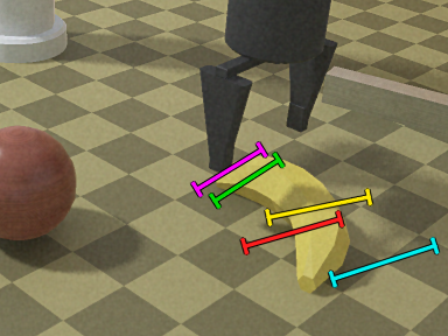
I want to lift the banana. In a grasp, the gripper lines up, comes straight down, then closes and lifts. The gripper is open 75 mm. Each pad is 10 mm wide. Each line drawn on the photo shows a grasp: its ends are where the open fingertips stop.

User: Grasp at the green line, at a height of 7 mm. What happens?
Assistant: It's held firmly, and lifts cleanly.
